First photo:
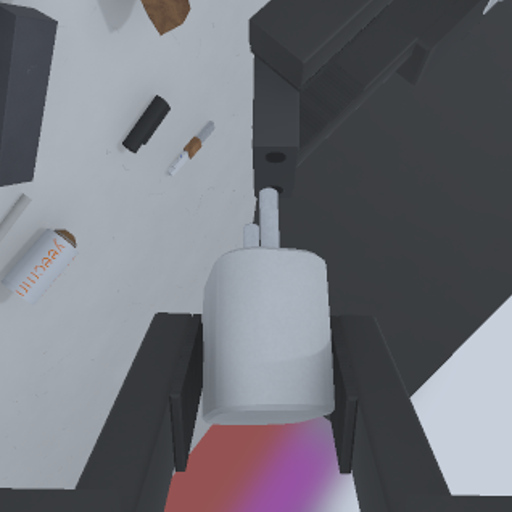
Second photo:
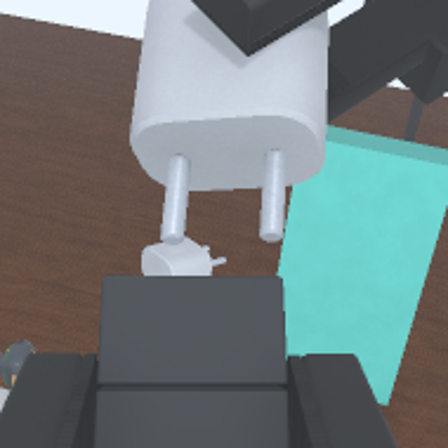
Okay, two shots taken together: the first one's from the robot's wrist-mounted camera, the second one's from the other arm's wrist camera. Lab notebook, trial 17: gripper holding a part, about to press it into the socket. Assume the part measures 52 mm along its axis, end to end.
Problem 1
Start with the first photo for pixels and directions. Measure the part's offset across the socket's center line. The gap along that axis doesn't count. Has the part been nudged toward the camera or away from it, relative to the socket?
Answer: Toward it
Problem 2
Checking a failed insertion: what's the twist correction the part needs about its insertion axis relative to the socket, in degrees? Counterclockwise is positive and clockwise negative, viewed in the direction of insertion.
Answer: 14°
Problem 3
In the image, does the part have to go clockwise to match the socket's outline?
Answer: No.
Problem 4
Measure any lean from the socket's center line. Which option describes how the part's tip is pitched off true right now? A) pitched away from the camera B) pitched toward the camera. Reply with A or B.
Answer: A
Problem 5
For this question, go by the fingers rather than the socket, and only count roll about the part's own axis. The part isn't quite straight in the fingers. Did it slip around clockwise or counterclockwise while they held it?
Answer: It slipped around clockwise, 14 degrees.
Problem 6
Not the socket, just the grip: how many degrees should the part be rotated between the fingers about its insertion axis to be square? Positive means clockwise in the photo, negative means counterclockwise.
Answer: -14°
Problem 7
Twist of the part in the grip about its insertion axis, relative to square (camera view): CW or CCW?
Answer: CW
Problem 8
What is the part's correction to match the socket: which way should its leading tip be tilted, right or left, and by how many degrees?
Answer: Right, 2 degrees
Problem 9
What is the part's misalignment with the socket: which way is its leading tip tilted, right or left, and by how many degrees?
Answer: Left, 2 degrees
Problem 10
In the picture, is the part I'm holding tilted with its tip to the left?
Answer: Yes
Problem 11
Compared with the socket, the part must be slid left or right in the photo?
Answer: Right
